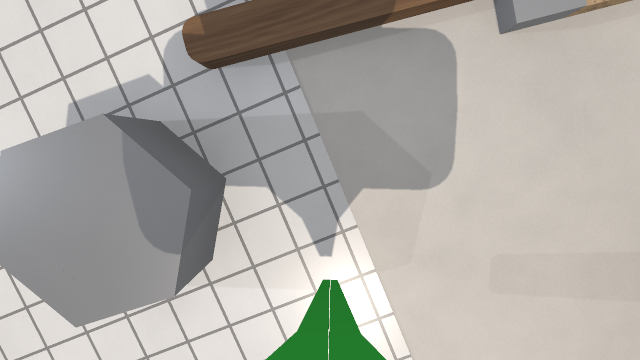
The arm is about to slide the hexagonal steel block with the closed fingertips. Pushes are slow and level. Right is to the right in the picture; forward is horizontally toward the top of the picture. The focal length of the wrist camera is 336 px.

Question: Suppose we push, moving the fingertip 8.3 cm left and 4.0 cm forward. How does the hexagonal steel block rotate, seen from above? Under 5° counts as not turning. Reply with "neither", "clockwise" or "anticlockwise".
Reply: anticlockwise

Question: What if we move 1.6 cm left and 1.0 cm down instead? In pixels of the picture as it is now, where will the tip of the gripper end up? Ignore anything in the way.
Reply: [290, 288]
